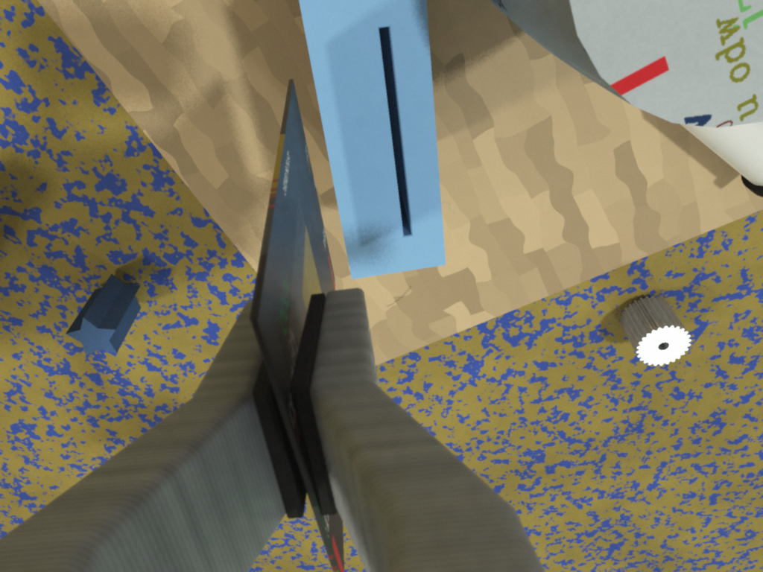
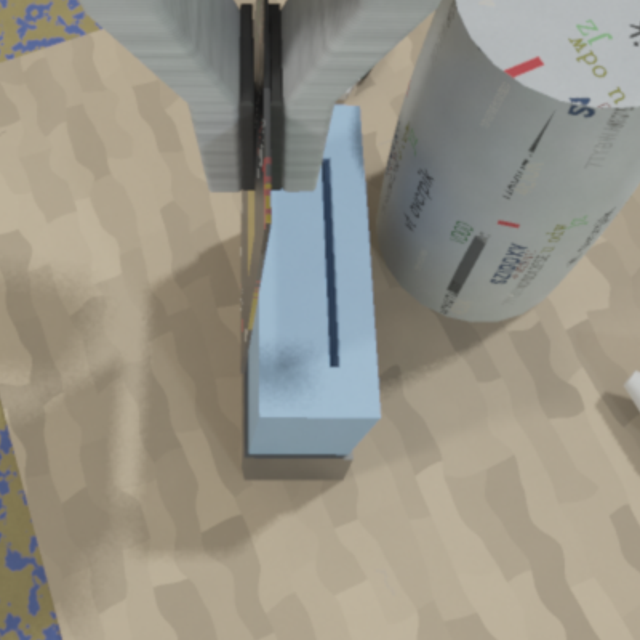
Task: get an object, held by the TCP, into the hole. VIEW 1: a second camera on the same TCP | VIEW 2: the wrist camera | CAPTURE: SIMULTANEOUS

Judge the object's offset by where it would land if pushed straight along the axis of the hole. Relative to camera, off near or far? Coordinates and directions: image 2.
Near
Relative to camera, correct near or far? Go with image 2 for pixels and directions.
Far
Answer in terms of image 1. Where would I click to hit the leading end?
(314, 189)
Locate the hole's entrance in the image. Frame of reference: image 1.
(397, 142)
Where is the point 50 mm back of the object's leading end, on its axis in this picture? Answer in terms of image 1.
(311, 311)
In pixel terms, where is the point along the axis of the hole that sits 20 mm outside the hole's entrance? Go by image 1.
(406, 175)
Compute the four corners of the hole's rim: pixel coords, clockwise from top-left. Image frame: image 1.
(378, 28), (388, 27), (411, 234), (403, 236)
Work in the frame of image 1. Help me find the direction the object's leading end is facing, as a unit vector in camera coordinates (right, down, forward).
[-0.08, -0.57, 0.82]
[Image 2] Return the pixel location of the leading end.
(242, 260)
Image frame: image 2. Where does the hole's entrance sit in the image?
(329, 256)
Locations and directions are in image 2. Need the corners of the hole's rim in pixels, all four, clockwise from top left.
(321, 158), (329, 158), (339, 366), (329, 366)
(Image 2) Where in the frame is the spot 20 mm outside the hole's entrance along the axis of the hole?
(341, 225)
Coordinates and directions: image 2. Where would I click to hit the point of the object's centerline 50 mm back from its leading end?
(254, 165)
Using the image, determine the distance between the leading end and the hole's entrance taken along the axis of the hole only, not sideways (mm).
9.3 mm
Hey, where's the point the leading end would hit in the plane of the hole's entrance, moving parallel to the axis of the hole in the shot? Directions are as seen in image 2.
(241, 273)
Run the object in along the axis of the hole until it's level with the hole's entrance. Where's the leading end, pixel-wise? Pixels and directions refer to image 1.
(314, 173)
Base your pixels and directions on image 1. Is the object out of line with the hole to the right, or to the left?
left
